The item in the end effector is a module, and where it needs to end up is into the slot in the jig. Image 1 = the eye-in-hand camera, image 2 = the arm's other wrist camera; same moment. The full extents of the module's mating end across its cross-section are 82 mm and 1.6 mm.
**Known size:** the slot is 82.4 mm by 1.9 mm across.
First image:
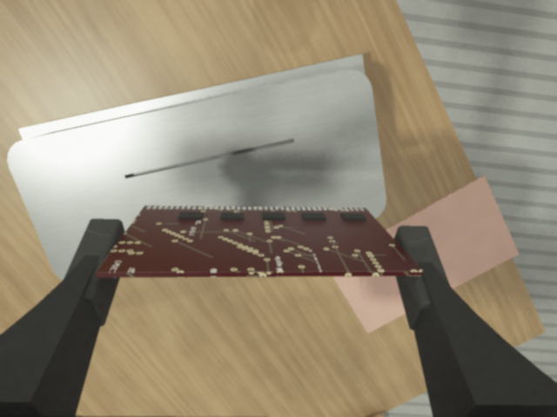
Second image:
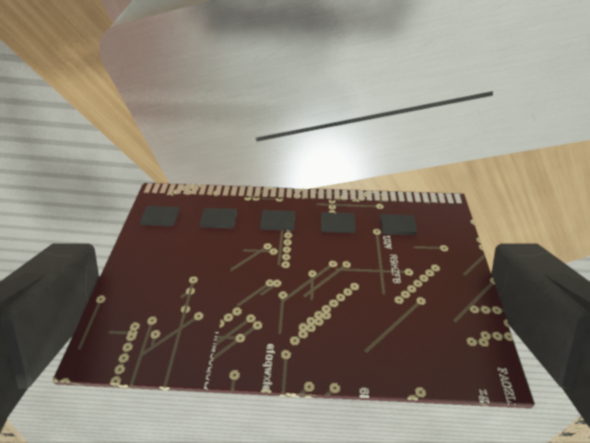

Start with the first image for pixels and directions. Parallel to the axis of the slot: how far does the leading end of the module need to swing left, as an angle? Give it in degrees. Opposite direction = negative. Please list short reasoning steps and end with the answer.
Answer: Leading end at (257, 208)
50 mm back along its center line: (263, 267)
If it were straight, that would be at (259, 268)
The difference has a component of 4.8 px right
At about 3.85 px/mm, that's 4.8 / 3.85 = 1.2 mm
Its tail end leans asin(1.2 / 50) = 1° that way, so its leading end points left
Answer: -1
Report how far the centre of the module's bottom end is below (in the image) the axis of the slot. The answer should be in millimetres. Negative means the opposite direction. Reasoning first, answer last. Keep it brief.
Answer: Leading end at (257, 208), slot at (209, 158)
Gap along the axis ≈ 49.3 mm
Pushed straight in, it lands at (256, 176)
Its miss has a component of 18.4 px down in the image
Scale that way ≈ 2.04 px/mm
Offset = 18.4 / 2.04 = 9.0 mm
Answer: 9.0
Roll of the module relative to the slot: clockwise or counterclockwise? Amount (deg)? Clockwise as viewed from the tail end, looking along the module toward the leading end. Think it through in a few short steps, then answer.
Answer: Across its leading end, its midline runs from (150, 207) to (360, 209)
Matched to the slot, that would run from (154, 231) to (359, 185)
So it's rolled about 14° clockwise
Answer: clockwise, 14°
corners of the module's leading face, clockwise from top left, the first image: (150, 205), (360, 207), (360, 211), (150, 209)
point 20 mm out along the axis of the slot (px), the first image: (204, 168)
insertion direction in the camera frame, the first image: [-0.06, -0.31, 0.95]
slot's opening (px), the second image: (368, 117)
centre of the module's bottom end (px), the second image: (301, 189)
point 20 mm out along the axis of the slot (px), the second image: (374, 151)
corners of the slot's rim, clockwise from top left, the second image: (259, 136), (488, 91), (487, 96), (260, 141)
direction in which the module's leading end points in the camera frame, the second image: [0.05, -0.70, 0.71]
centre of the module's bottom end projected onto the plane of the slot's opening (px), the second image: (303, 95)
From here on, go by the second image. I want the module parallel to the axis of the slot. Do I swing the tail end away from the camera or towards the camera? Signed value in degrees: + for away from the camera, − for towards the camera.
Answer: 0
